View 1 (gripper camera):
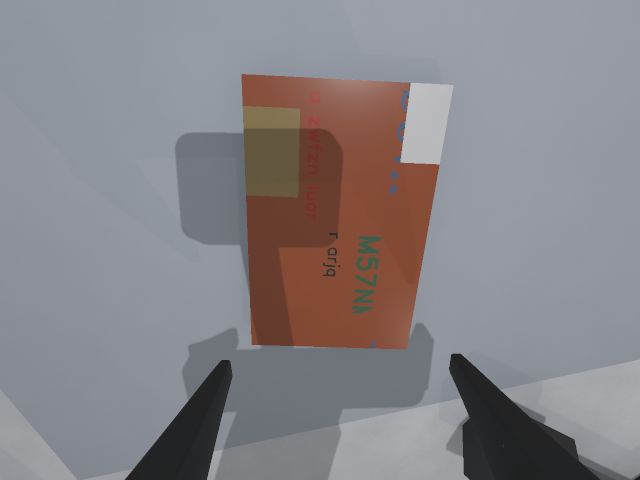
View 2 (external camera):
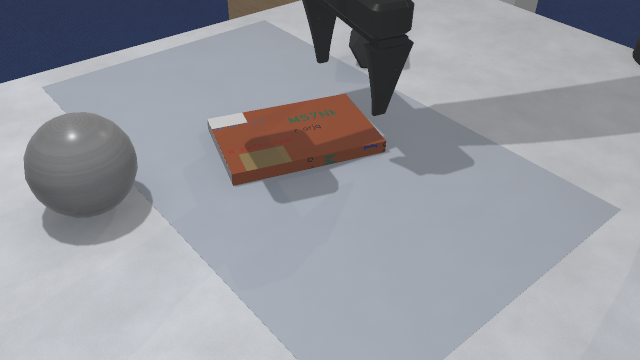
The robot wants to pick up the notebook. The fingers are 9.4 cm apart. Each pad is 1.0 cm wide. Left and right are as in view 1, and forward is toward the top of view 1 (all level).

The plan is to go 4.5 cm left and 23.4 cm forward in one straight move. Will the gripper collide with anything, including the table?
Yes
